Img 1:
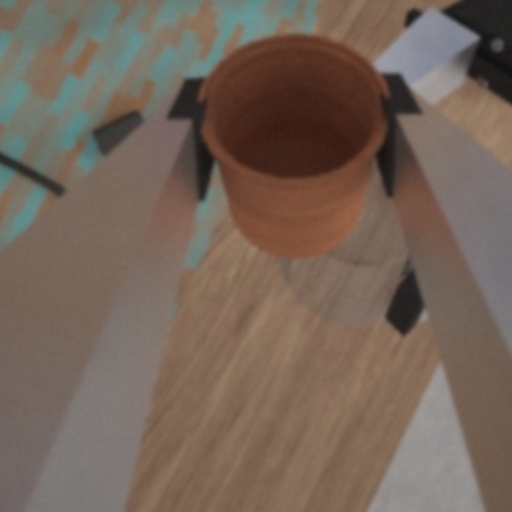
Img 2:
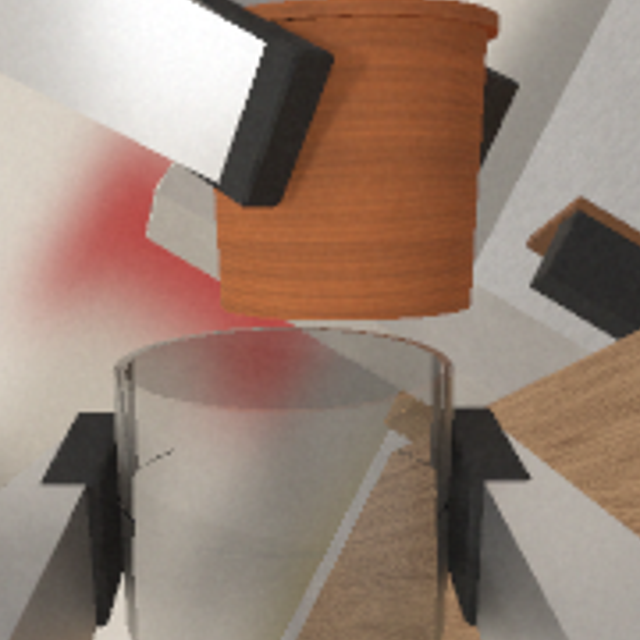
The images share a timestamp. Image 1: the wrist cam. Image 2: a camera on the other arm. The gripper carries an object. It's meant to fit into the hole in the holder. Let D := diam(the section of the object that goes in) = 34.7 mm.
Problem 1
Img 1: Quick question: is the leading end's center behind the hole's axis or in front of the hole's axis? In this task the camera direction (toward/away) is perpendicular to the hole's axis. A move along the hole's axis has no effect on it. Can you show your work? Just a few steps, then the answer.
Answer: Img 1: leading end at (295, 192), hole at (361, 191)
Img 2: leading end at (344, 304), hole at (282, 362)
Let g be the gap along the axis, d the offset away from img 1's camera, and s the offset to the right in img 1
s ≈ -16.9 mm
In img 1 it looks -4.7 mm out along the axis: 0.57 g + 0.82 d + 0.08 s = -4.7
In img 2 it looks 8.1 mm out along the axis: 0.97 g - 0.2 d - 0.16 s = 8.1
Solving: g = 4.1 mm, d = -7.0 mm
Answer: In front
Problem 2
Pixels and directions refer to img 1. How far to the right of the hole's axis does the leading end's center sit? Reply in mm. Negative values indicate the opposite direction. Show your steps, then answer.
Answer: Leading end at (295, 192), hole at (361, 191)
Gap along the axis ≈ 4.2 mm
Pushed straight in, it lands at (295, 202)
Its miss has a component of 64.1 px to the left
Scale that way ≈ 3.8 px/mm
Offset = 64.1 / 3.8 = 16.9 mm
Answer: -16.9
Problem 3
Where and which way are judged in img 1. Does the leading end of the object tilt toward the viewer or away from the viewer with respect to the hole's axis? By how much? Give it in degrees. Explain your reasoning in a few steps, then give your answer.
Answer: If it were straight, the object would be seen about 33° from end-on
It's seen about 30° from end-on
Its back end leans 33 - 30 = 3° toward the viewer, so its leading end points away from the viewer
Answer: 3 deg away
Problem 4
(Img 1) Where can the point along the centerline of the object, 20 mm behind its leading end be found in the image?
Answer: (294, 147)
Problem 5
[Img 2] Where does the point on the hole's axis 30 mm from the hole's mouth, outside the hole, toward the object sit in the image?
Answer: (279, 118)
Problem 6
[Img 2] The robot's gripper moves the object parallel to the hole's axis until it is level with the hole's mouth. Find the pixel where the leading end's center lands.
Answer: (344, 333)
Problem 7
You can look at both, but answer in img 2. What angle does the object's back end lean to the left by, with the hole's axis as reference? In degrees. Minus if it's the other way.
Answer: 0
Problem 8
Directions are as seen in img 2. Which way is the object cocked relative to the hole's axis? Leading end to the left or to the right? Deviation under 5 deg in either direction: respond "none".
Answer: none
